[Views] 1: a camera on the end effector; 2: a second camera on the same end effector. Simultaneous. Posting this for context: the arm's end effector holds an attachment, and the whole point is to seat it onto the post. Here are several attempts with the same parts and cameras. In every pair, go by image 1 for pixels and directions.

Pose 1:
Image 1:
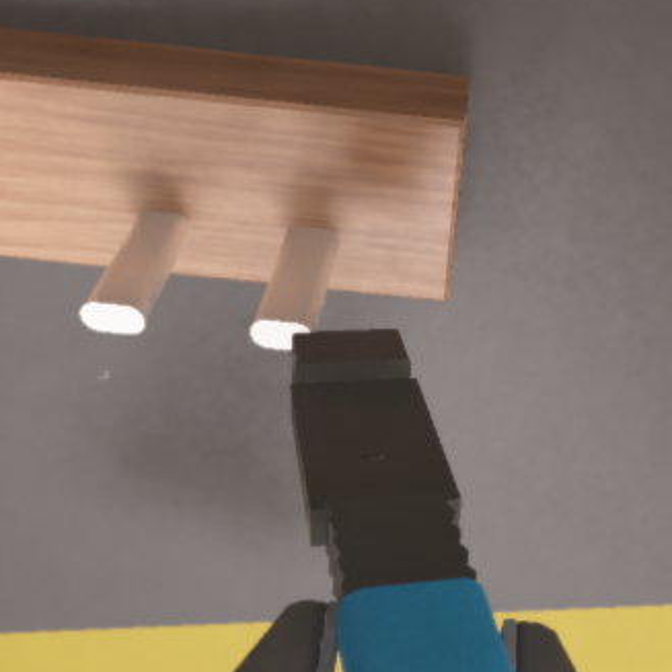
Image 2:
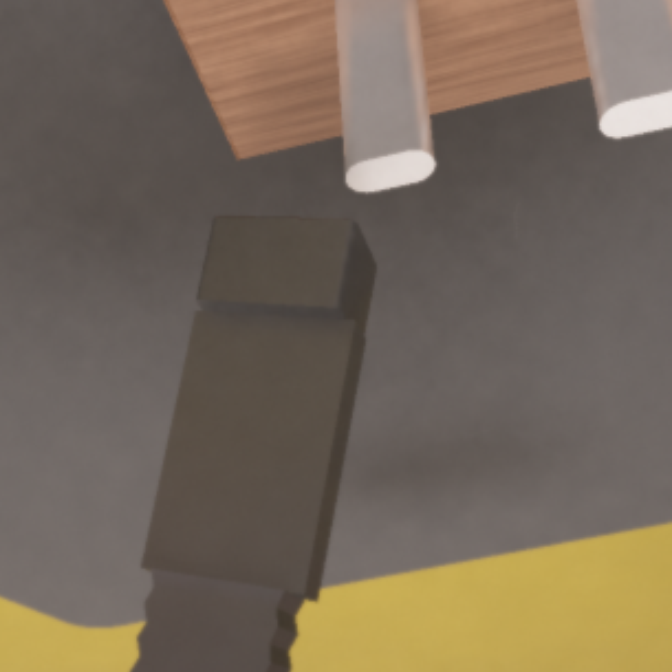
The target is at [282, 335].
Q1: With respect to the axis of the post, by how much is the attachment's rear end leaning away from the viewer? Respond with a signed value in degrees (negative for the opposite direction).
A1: -12
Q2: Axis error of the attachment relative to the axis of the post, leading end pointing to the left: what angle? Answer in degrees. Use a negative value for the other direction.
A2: 13
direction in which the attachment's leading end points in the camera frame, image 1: [-0.22, -0.53, 0.82]
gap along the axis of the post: 6.9 mm

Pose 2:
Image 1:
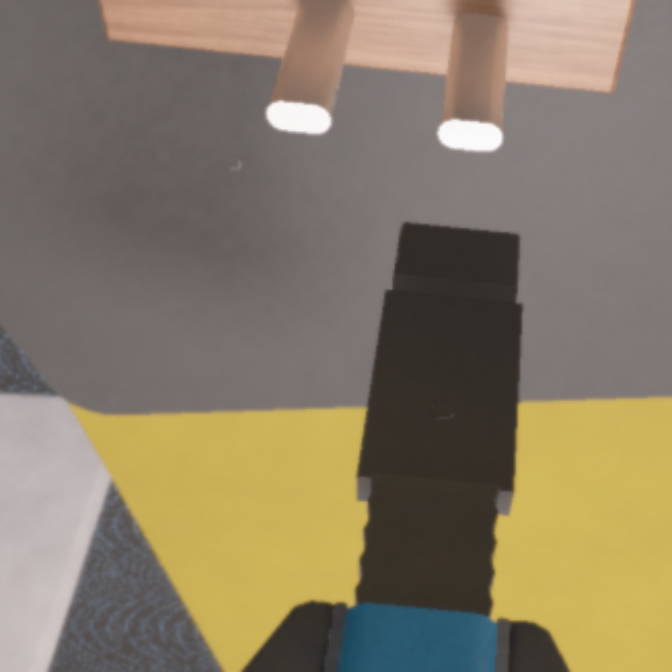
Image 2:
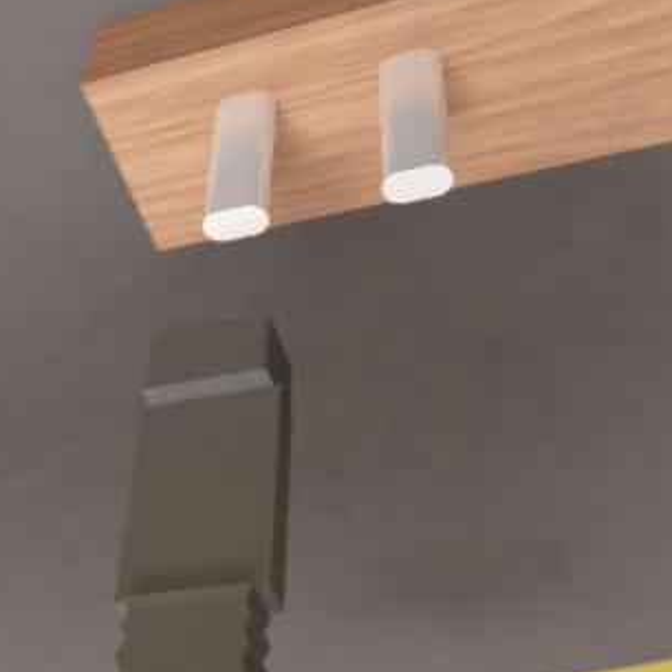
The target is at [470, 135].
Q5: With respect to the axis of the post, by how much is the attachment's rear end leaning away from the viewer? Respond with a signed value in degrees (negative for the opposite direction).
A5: 0
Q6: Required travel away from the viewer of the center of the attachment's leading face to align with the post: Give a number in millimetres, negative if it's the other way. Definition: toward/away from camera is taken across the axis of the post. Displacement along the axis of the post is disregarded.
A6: 0.0
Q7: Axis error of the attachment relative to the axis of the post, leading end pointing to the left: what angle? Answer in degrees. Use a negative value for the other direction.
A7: 0
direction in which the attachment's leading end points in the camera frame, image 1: [0.07, -0.81, 0.58]
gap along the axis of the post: 29.7 mm

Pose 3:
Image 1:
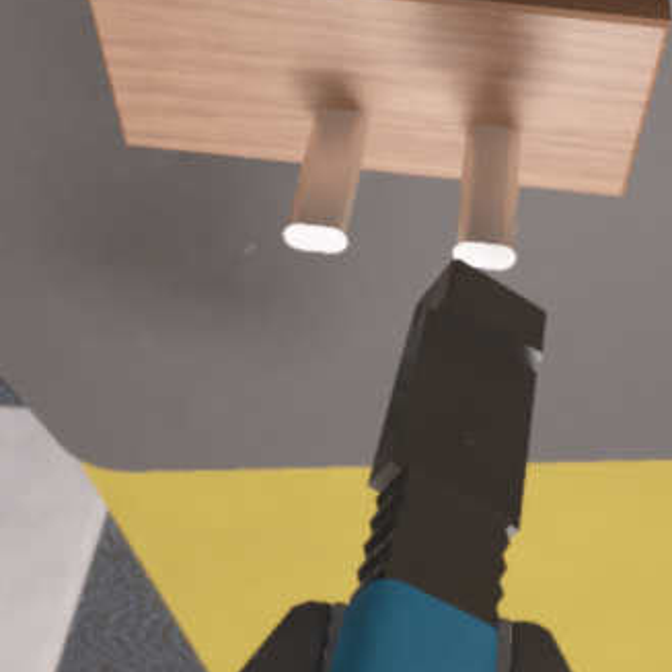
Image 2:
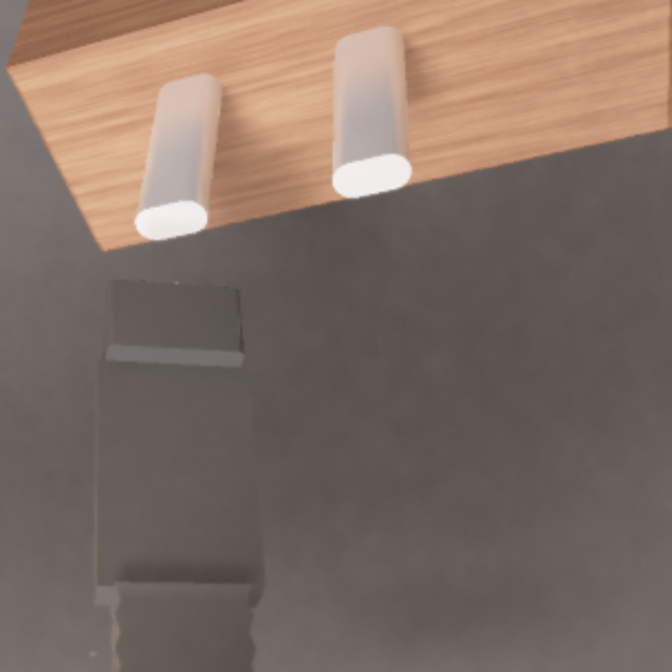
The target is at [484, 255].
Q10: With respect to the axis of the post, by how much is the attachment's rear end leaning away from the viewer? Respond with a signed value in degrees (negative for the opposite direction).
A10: -10
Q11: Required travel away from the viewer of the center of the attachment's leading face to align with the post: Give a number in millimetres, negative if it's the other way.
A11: 3.4
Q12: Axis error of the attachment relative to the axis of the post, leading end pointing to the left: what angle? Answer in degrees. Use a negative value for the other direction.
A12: -4
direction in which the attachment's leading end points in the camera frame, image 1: [0.13, -0.68, 0.72]
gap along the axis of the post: 15.8 mm
